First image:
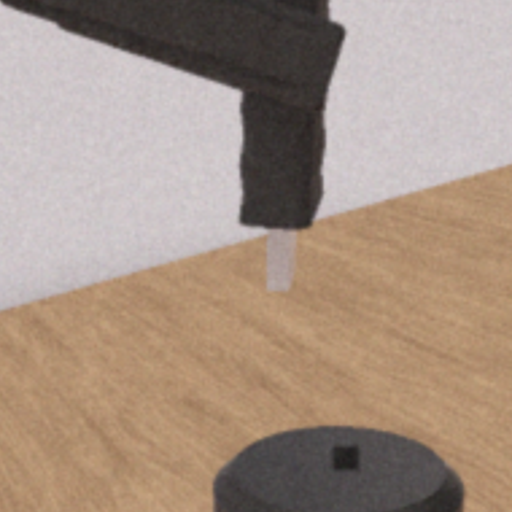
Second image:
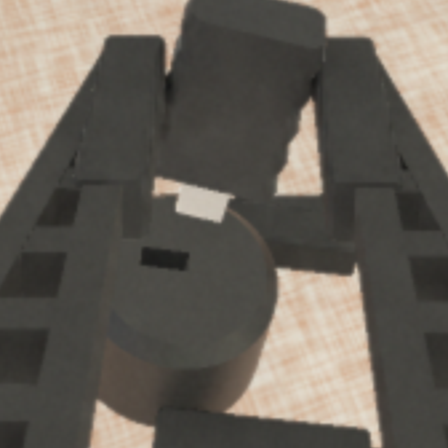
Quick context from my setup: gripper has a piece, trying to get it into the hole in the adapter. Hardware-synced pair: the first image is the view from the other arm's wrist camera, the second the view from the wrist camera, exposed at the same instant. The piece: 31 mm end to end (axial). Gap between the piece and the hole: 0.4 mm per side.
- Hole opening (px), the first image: (346, 457)
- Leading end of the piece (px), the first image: (280, 282)
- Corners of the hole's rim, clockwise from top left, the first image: (333, 445), (359, 446), (360, 470), (332, 469)
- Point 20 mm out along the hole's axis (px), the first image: (350, 271)
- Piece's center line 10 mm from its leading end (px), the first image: (283, 181)
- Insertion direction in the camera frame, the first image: [-0.01, 0.93, 0.36]
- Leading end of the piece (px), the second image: (199, 210)
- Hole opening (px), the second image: (164, 258)
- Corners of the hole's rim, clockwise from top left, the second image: (142, 246), (189, 252), (187, 271), (140, 265)
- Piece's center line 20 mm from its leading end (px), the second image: (237, 87)
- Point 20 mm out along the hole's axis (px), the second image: (186, 157)
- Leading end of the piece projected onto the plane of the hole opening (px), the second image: (176, 307)
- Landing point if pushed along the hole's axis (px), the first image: (280, 464)

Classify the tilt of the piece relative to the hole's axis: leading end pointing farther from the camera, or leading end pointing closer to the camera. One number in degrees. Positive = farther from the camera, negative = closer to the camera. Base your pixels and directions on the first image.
+3.2

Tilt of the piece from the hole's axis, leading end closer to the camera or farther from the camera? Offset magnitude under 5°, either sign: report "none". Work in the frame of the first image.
none

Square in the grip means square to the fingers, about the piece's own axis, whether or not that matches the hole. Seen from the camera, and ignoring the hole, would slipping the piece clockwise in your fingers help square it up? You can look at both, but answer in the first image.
No

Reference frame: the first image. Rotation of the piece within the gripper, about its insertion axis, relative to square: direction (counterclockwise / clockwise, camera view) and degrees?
clockwise, 5.9°

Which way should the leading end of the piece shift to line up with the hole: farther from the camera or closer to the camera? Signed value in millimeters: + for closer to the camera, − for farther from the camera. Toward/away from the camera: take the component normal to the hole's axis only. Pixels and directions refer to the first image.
-1.9

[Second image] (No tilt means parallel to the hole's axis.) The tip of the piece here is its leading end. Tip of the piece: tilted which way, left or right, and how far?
3.0° to the left

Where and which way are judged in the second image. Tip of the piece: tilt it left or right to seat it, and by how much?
Right by 3.0°
